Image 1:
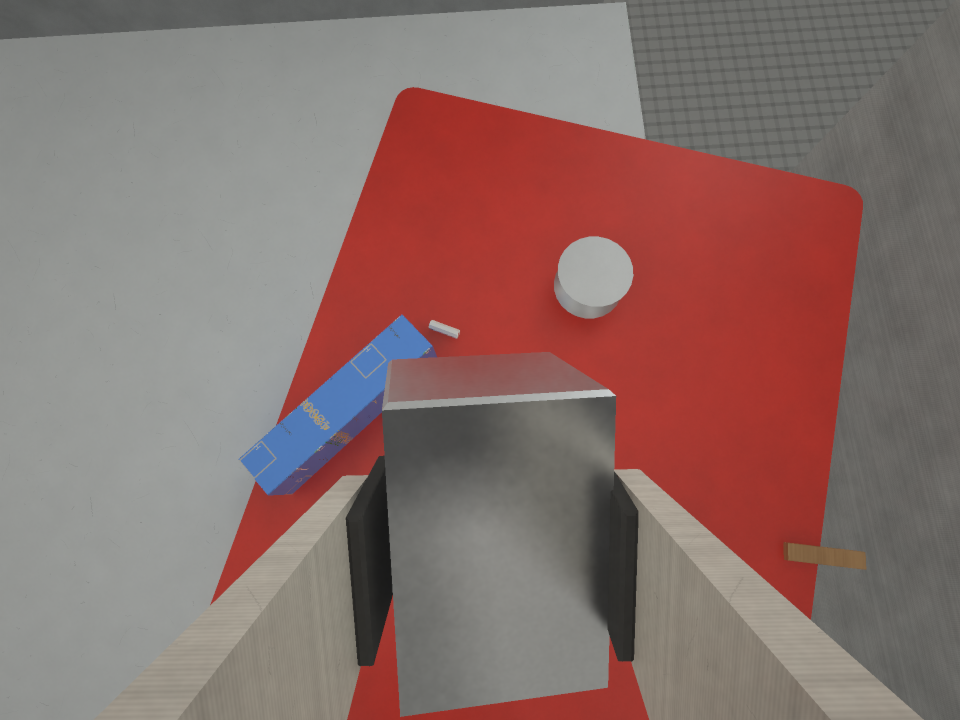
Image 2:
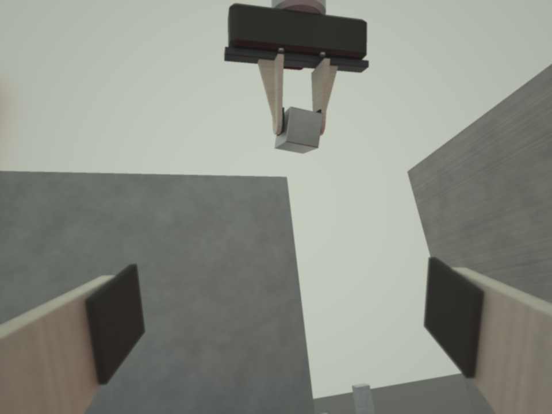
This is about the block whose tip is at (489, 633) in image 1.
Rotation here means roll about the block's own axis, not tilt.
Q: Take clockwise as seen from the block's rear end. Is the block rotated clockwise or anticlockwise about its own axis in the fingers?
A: Anticlockwise
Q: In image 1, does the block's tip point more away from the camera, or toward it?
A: Away
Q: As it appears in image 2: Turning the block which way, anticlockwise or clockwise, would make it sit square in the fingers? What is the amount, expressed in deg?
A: Anticlockwise, 9°
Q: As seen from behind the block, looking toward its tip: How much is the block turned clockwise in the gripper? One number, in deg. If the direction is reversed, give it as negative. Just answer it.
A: -9
